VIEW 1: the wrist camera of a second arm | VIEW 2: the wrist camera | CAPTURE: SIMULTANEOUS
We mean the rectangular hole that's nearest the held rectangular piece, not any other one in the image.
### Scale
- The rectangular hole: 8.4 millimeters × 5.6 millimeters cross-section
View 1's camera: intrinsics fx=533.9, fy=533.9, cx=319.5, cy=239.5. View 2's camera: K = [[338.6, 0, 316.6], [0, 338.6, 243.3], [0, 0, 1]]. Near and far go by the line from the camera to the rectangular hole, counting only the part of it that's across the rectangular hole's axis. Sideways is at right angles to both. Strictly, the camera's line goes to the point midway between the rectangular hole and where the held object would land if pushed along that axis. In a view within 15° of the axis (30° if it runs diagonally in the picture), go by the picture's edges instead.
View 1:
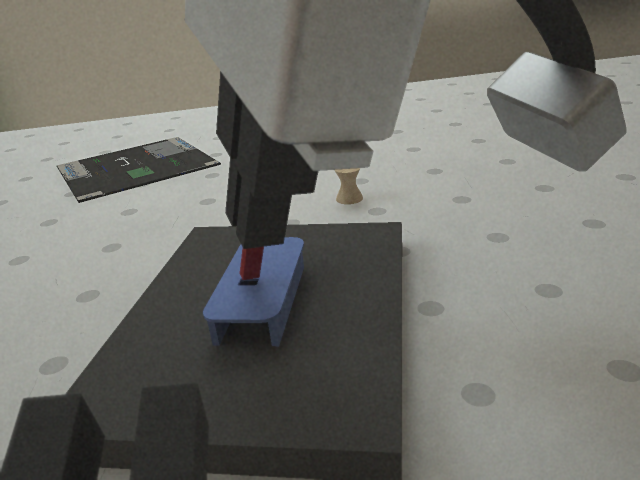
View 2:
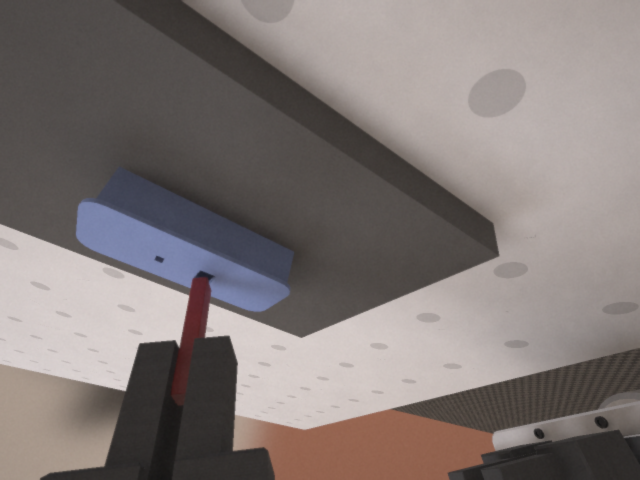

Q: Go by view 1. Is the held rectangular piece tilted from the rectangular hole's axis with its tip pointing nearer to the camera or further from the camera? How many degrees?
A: further, 12 deg

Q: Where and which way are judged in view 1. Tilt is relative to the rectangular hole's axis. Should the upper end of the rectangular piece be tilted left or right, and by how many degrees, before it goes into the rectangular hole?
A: Left, 13 degrees

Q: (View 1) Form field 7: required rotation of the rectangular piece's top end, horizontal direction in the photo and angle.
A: Left, 13°

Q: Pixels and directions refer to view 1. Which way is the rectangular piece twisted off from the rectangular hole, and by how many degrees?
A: Counterclockwise, 33°

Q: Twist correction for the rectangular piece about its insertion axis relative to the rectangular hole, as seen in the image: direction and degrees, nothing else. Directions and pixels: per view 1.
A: clockwise 33°
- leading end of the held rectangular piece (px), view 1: (249, 275)
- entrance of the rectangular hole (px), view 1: (248, 281)
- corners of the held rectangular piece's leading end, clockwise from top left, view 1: (239, 272), (256, 270), (259, 277), (242, 280)
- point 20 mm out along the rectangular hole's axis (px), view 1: (241, 242)
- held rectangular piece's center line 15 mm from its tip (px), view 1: (253, 249)
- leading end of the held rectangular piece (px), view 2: (202, 284)
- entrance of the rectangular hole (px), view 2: (204, 277)
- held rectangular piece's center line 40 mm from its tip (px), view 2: (183, 398)
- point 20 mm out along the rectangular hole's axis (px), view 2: (183, 329)
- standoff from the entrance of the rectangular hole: 3.2 mm
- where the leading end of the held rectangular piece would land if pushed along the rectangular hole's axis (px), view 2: (205, 276)
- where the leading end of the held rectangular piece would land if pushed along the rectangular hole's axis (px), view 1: (250, 281)
